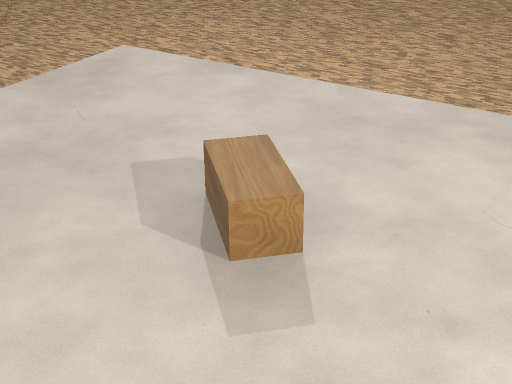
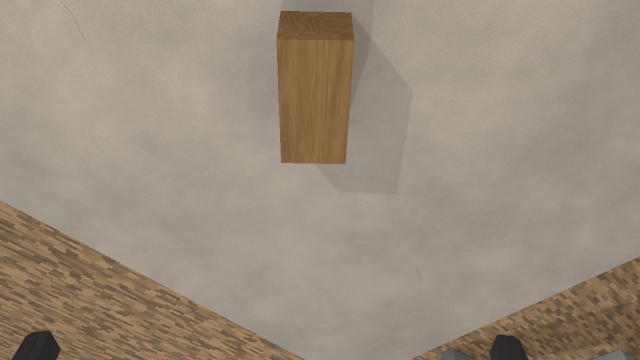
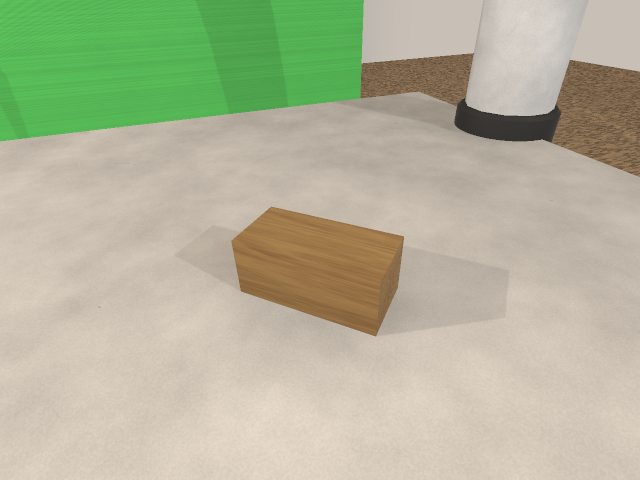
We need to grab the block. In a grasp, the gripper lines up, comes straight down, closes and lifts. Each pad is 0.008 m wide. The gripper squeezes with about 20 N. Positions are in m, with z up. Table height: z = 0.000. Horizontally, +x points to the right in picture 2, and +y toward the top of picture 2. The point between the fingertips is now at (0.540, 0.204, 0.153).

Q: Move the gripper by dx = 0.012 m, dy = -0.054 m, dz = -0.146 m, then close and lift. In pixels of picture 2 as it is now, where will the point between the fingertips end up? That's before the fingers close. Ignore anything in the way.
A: (321, 151)

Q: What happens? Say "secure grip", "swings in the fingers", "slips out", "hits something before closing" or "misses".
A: misses
